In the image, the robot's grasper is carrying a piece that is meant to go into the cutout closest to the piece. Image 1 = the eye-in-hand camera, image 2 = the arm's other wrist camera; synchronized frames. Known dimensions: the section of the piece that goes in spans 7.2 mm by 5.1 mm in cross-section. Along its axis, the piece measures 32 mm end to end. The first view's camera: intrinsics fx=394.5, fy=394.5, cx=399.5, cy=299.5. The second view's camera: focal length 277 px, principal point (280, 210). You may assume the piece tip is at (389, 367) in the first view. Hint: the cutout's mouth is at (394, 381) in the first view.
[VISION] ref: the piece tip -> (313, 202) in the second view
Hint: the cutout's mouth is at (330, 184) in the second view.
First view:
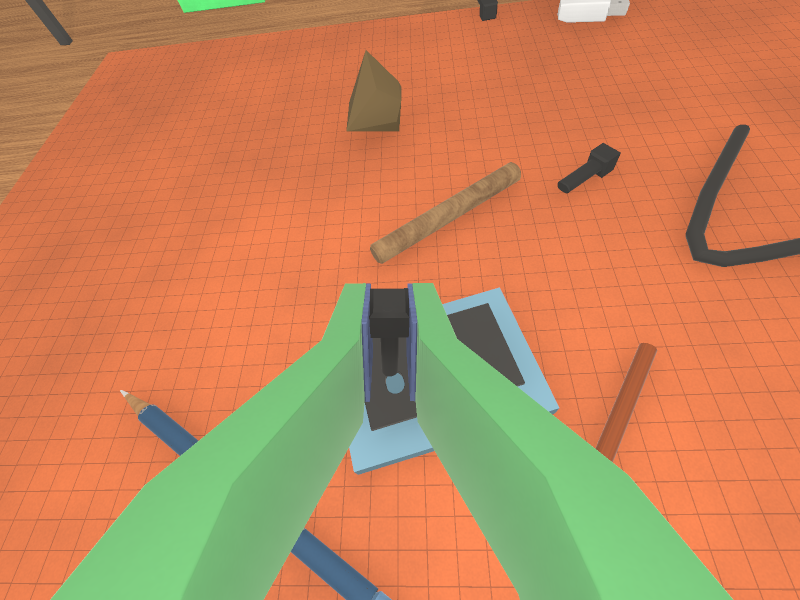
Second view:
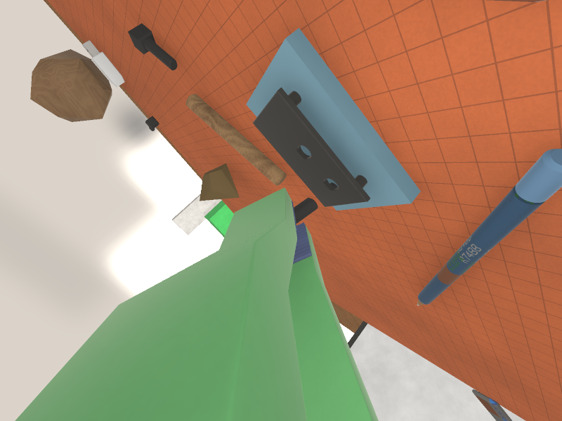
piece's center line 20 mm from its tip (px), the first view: (389, 328)
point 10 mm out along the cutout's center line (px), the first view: (390, 370)
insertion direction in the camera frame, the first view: [0.11, 0.51, 0.85]
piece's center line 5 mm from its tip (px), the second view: (303, 209)
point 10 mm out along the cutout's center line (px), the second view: (315, 201)
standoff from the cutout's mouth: 11 mm
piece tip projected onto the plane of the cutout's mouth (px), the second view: (329, 185)
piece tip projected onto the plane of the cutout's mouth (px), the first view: (393, 378)
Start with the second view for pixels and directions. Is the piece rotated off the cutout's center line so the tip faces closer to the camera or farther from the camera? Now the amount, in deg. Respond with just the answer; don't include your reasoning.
5° closer
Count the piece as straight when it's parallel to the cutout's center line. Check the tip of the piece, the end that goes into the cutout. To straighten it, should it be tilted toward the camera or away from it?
Away from it
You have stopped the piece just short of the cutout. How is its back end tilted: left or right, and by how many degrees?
Left, 11°
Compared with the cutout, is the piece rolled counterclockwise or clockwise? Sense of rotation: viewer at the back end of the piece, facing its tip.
clockwise
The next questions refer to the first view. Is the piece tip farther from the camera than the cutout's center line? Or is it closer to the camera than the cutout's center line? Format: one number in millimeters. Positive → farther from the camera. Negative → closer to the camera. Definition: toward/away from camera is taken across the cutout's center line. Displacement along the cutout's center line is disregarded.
1
